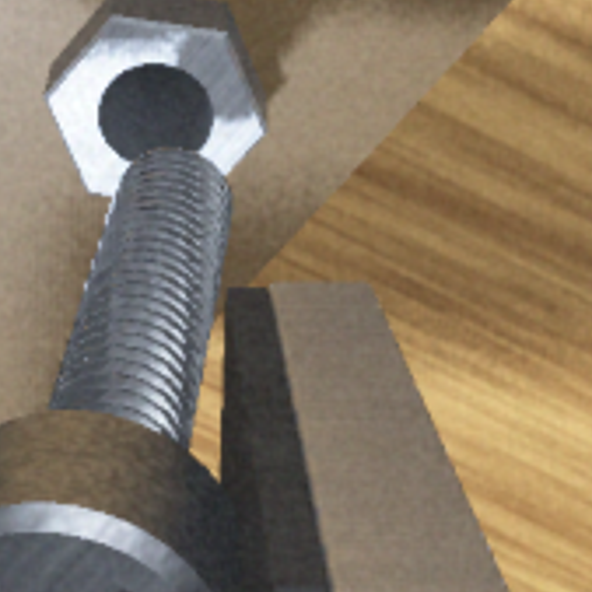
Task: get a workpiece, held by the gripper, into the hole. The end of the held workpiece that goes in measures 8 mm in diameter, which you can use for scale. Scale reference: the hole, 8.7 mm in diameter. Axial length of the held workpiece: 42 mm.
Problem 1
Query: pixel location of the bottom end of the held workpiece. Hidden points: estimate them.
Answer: [175, 197]
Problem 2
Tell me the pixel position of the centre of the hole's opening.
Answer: [155, 116]
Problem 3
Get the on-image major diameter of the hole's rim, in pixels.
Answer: 116 px
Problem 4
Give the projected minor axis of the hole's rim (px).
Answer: 106 px
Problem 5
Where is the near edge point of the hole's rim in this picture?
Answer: [159, 63]
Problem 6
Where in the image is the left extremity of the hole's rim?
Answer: [97, 111]
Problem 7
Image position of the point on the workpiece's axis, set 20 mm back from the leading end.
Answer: [132, 368]
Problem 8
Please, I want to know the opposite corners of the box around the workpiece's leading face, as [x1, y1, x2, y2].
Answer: [118, 145, 232, 248]
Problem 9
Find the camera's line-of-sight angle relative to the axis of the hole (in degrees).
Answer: 25.5 degrees
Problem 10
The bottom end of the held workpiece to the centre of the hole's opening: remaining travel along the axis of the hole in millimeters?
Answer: 13 mm
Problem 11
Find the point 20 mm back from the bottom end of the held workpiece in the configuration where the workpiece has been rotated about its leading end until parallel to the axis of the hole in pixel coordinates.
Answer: [165, 370]
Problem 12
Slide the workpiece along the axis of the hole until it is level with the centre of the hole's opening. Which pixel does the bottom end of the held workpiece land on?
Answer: [179, 114]
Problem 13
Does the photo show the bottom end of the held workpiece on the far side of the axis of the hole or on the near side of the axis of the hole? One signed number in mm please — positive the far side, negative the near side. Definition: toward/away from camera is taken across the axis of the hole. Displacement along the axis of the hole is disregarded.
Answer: 0
